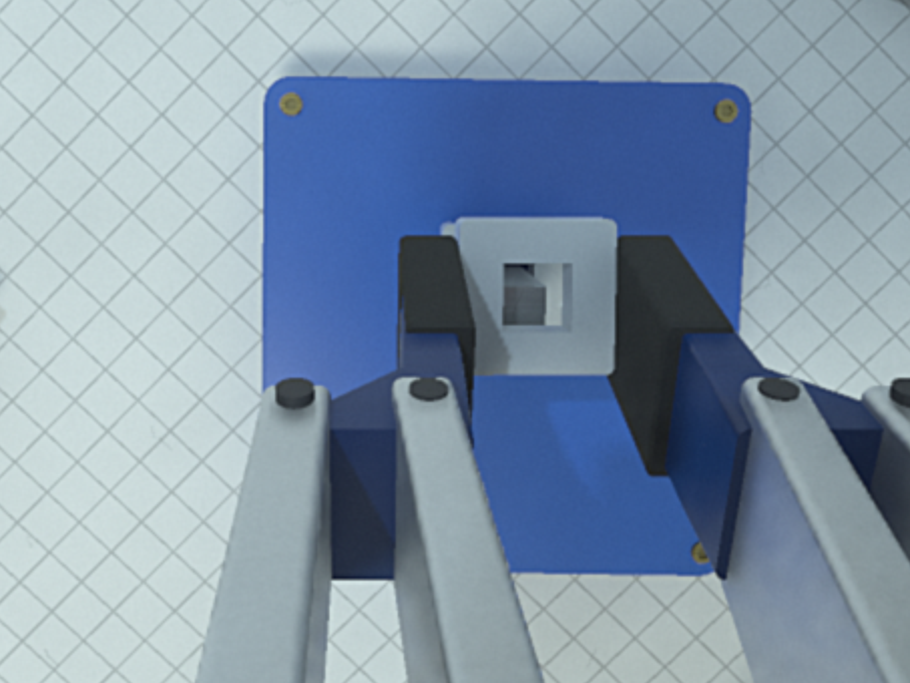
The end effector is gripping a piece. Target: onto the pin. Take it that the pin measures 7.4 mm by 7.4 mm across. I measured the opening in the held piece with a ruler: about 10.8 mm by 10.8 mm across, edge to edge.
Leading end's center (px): [528, 292]
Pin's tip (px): [524, 308]
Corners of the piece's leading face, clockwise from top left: [454, 217], [604, 217], [601, 366], [453, 366]
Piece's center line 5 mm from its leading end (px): [534, 295]
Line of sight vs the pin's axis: 12 degrees
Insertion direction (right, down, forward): [0.00, -0.11, 0.99]
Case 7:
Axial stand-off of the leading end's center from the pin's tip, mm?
Unclear from nearly end-on: about 3 to 23 mm. A side view would settle it.
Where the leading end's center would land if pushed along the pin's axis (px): [522, 287]
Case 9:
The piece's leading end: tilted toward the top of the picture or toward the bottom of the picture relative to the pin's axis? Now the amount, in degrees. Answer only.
Down, 2 degrees
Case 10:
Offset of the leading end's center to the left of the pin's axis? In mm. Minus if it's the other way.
0.3
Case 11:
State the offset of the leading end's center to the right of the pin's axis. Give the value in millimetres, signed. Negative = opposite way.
-0.3
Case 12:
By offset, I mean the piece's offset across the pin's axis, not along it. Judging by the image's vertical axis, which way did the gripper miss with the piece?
Up
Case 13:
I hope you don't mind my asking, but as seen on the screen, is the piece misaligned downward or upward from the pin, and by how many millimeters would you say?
Upward, 3.6 mm
